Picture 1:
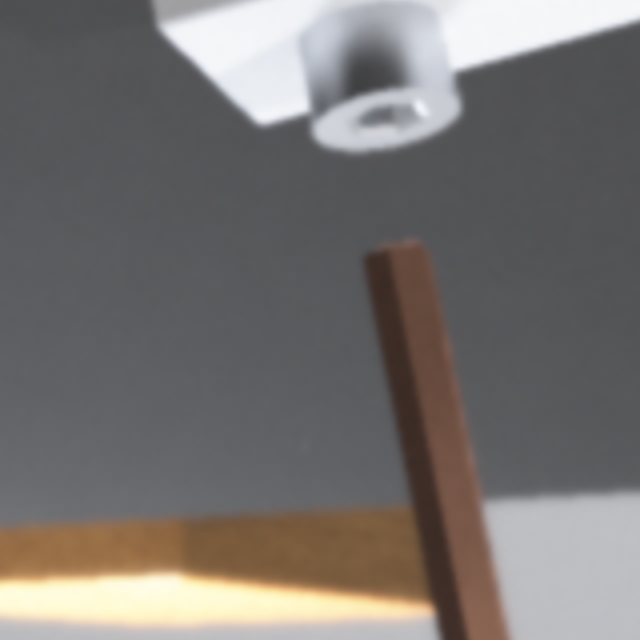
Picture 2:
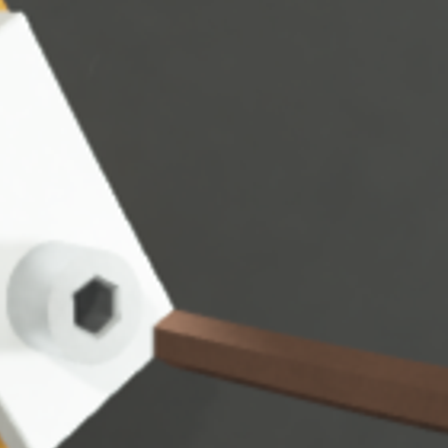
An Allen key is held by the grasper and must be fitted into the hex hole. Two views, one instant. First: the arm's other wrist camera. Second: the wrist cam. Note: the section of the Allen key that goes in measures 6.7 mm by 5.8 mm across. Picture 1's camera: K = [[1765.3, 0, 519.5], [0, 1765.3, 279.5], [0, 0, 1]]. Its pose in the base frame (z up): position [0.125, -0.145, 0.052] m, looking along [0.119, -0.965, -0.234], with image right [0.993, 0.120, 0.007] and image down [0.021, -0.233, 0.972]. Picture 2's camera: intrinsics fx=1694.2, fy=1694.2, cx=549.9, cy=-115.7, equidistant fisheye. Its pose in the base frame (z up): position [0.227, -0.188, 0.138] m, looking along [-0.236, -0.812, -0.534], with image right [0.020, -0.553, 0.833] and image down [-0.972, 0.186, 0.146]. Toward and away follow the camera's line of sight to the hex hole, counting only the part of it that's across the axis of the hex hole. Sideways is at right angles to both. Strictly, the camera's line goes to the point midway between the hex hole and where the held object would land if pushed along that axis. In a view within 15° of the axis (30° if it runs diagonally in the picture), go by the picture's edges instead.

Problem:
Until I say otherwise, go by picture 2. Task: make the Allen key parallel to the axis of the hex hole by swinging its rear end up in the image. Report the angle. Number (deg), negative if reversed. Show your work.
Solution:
Tip at (169, 337)
30 mm back along its center line: (355, 381)
If it were straight, that would be at (355, 381)
The difference has a component of 0.0 px up in the image
At about 9.71 px/mm, that's 0.0 / 9.71 = 0.0 mm
Its rear end leans asin(0.0 / 30) = 0° that way
So: 0
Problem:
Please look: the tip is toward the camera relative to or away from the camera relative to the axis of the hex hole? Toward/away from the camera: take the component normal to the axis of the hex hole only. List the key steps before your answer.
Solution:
Picture 2: tip at (169, 337), hex hole at (96, 307)
Picture 1: tip at (395, 252), hex hole at (387, 119)
Let g be the gap along the axis, d the offset away from picture 2's camera, and s the offset downward in picture 2
s ≈ 1.4 mm
In picture 2 it looks 8.9 mm out along the axis: 0.61 g + 0.79 d = 8.9
In picture 1 it looks 12.2 mm out along the axis: 0.93 g + 0.29 d - 0.23 s = 12.2
Solving: g = 13.1 mm, d = 1.1 mm
So: Away
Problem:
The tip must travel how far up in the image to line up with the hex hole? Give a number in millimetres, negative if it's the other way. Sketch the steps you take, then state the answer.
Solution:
Tip at (169, 337), hex hole at (96, 307)
Gap along the axis ≈ 13.1 mm
Pushed straight in, it lands at (101, 320)
Its miss has a component of 11.3 px down in the image
Scale that way ≈ 8.27 px/mm
Offset = 11.3 / 8.27 = 1.4 mm
So: 1.4
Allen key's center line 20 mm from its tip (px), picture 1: (438, 459)
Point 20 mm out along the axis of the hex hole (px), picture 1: (428, 318)
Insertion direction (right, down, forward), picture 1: [-0.21, -0.94, 0.27]
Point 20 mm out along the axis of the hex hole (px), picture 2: (203, 333)
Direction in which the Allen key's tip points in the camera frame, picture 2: [-0.78, 0.04, 0.62]
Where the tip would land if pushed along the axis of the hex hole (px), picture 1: (369, 123)
